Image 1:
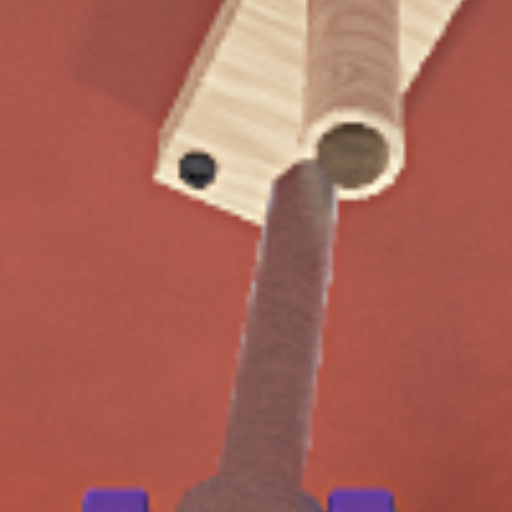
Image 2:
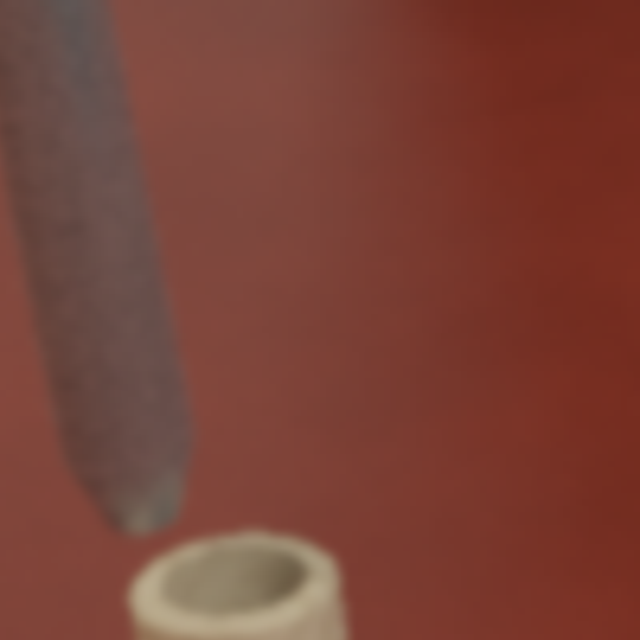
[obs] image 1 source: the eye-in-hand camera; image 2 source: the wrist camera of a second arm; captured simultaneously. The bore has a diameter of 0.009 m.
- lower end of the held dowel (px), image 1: (307, 175)
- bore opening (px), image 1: (351, 156)
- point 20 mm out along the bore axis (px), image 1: (350, 259)
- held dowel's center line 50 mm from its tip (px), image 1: (259, 480)
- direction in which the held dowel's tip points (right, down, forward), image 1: [0.12, -0.72, 0.68]
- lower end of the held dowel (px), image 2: (143, 517)
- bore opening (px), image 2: (234, 580)
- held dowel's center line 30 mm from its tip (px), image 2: (46, 45)
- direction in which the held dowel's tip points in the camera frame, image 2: [0.12, 0.88, 0.46]
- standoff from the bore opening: 4.0 mm
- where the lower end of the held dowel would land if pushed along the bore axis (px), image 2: (151, 577)
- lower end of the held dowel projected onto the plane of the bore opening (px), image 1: (308, 155)
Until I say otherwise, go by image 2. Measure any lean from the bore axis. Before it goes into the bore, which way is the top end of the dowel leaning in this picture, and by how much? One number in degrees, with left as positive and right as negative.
3°
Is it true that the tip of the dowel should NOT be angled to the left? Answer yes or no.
no
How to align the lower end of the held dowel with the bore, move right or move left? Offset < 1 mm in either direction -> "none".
right
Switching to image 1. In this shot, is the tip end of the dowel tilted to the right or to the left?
It's tilted to the right.
